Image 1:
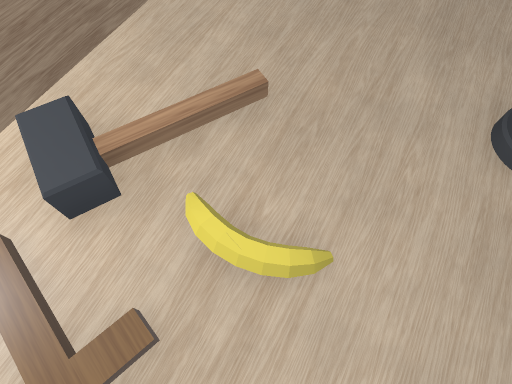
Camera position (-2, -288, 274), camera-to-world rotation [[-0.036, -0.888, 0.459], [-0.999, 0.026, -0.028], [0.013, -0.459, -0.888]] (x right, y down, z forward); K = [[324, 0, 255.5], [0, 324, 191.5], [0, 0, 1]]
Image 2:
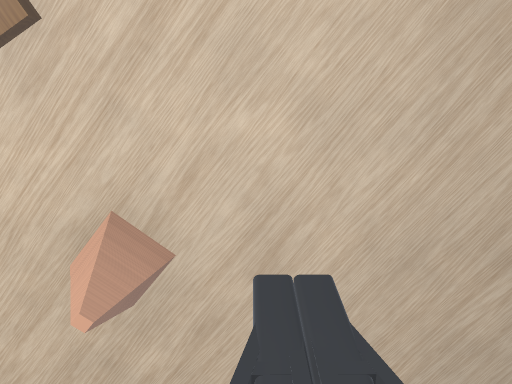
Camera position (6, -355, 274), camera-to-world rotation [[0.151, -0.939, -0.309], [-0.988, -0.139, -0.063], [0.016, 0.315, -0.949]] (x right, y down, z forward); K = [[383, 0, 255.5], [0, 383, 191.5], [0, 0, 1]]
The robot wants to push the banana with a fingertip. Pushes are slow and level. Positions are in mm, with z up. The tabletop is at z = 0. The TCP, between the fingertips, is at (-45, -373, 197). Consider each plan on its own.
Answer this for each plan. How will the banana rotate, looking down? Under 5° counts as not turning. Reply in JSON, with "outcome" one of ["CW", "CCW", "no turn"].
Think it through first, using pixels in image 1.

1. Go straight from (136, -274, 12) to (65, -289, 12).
Center of mass: (246, 243)
Path: (232, 189) to (250, 267)
Looking along the push, its line passes 2 mm right of the center of mass.
The fingertip meets that side 44° from head-on, so it slides along it, and the force ends up right of the center of mass.
That turns it counterclockwise.
Answer: {"outcome": "CCW"}

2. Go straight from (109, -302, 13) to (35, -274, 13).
Center of mass: (246, 243)
Path: (263, 216) to (231, 306)
Looking along the push, its line passes 6 mm left of the center of mass.
Pushing on the left turns it clockwise.
Answer: {"outcome": "CW"}

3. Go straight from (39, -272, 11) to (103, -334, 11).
Center of mass: (246, 243)
Path: (229, 301) to (300, 222)
Looking along the push, its line passes 21 mm right of the center of mass.
Pushing on the right turns it counterclockwise.
Answer: {"outcome": "CCW"}
